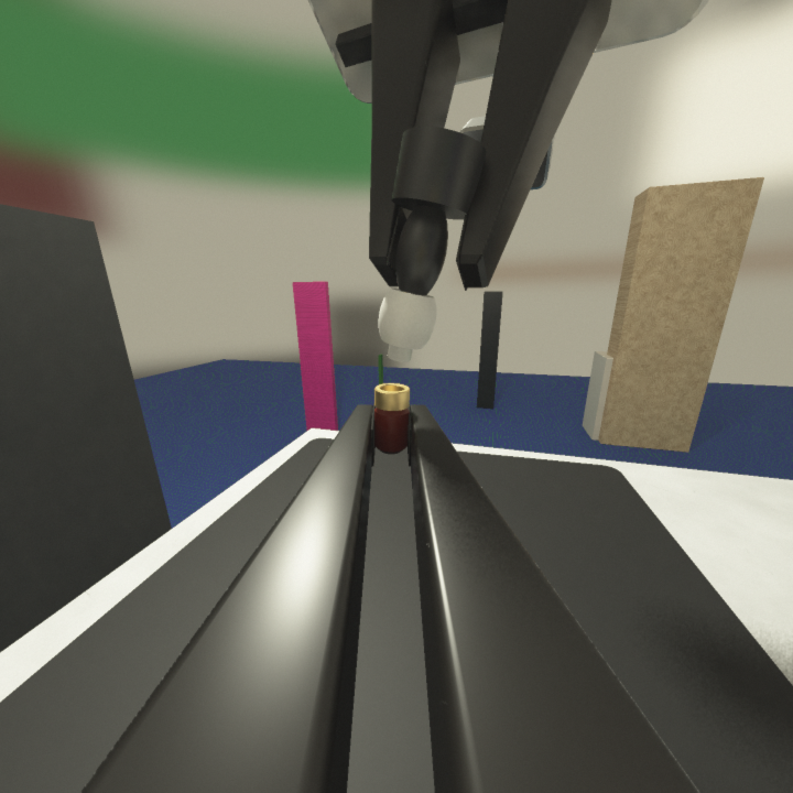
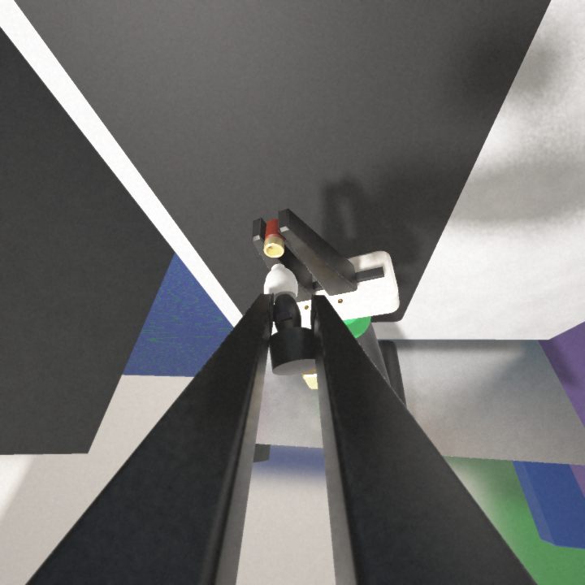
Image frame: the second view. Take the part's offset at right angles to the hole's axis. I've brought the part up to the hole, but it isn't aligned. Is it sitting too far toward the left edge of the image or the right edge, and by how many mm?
The right edge, 3 mm
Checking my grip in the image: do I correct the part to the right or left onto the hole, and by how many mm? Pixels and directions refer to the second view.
Left, 3 mm
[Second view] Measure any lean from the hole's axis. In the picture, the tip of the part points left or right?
left
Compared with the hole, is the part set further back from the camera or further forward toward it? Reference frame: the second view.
Further back
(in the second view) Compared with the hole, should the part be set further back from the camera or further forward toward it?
Further forward
